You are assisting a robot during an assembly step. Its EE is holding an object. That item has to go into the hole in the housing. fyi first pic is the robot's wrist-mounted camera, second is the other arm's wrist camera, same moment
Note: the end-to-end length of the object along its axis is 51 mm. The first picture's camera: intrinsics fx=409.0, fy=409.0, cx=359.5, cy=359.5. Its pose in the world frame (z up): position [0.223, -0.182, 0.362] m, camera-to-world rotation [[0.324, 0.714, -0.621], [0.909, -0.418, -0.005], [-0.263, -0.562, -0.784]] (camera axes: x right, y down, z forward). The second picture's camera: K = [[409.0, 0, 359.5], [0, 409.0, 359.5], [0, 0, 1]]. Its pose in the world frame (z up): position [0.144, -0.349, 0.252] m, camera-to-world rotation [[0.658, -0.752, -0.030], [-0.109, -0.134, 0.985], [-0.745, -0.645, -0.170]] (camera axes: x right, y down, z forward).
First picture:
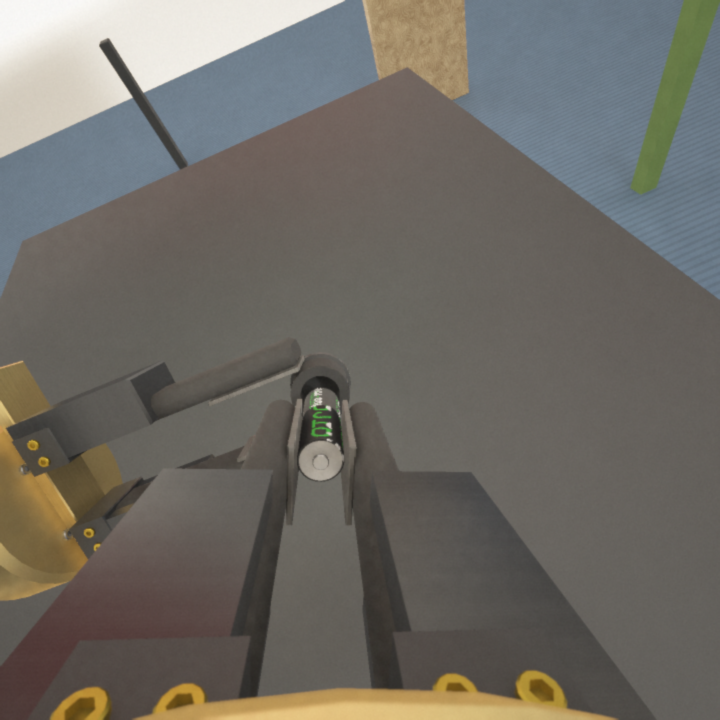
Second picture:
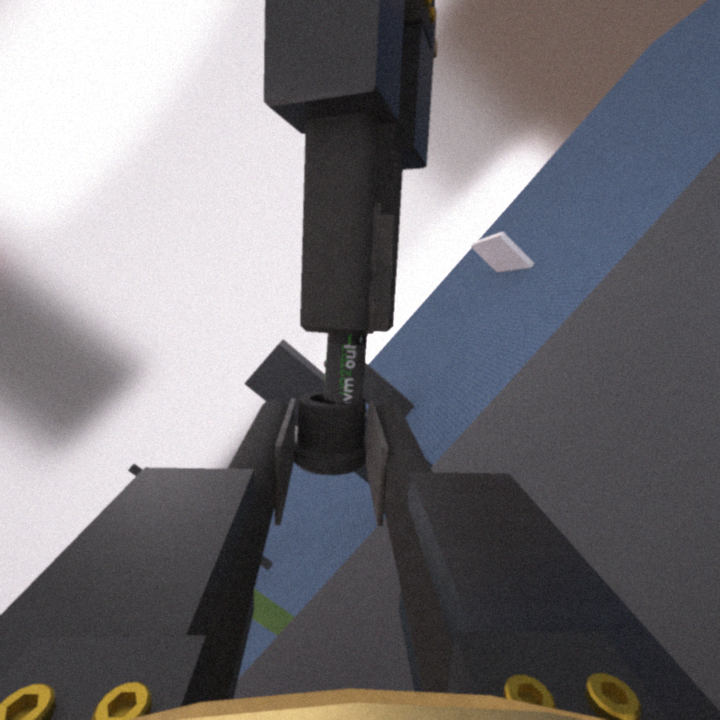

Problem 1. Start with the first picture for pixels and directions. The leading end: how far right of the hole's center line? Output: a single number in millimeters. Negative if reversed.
+1
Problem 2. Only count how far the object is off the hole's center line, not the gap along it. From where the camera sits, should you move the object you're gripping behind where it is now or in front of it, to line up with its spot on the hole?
In front
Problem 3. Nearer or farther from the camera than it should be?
farther
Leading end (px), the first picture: [321, 404]
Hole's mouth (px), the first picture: [320, 394]
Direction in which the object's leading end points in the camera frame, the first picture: [-0.08, -0.23, 0.97]
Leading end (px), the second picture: [343, 398]
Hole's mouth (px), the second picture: [332, 398]
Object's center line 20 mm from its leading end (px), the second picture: [347, 343]
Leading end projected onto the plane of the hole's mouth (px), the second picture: [343, 399]
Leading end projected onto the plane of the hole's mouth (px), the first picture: [321, 403]
